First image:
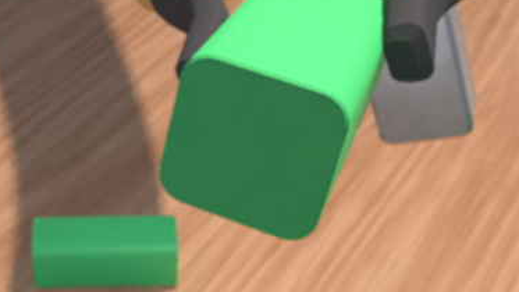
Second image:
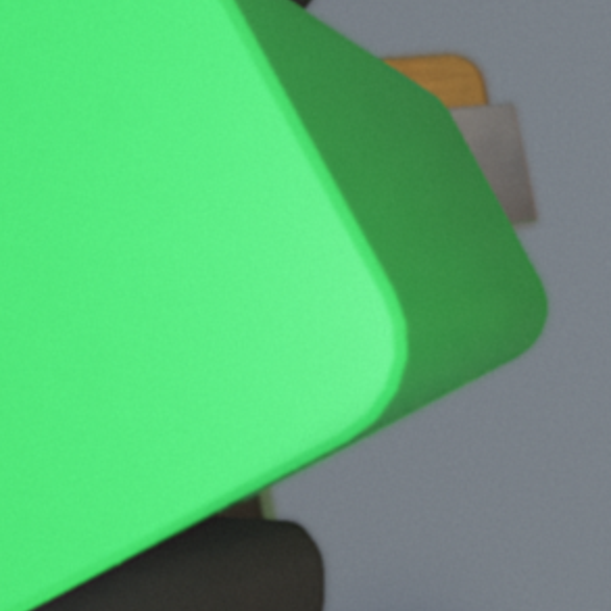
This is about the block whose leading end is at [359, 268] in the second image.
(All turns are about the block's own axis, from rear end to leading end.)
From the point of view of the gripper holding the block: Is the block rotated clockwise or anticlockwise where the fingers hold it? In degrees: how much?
28 degrees anticlockwise
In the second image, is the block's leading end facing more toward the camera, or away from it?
away
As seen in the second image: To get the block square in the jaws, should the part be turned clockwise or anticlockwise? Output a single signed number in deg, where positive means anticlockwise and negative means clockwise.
-28
